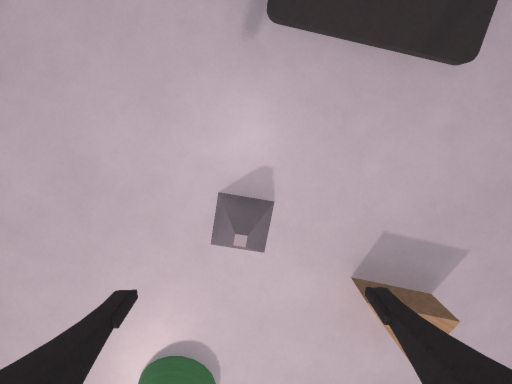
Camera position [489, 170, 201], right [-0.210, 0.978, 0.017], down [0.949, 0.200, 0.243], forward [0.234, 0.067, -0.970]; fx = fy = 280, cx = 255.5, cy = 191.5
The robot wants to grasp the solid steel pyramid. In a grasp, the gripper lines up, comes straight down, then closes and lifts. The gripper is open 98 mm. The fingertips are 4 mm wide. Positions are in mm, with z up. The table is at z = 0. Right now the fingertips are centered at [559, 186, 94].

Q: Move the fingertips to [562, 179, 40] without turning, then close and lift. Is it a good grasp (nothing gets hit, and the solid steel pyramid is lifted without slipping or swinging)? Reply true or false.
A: false

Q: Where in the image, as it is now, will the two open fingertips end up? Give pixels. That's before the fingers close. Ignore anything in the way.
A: [161, 243] and [319, 242]

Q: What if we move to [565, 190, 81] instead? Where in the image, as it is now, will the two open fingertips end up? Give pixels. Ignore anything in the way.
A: [157, 289] and [358, 287]

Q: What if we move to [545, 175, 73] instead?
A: [136, 240] and [335, 238]

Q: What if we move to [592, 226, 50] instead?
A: [225, 308] and [381, 306]

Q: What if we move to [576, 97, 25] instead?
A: [41, 230] and [189, 229]

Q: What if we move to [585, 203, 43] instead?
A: [193, 285] and [347, 283]

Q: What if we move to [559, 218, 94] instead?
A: [213, 306] and [435, 303]

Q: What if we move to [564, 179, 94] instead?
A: [120, 301] and [345, 298]

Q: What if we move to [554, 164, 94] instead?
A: [88, 275] and [320, 272]
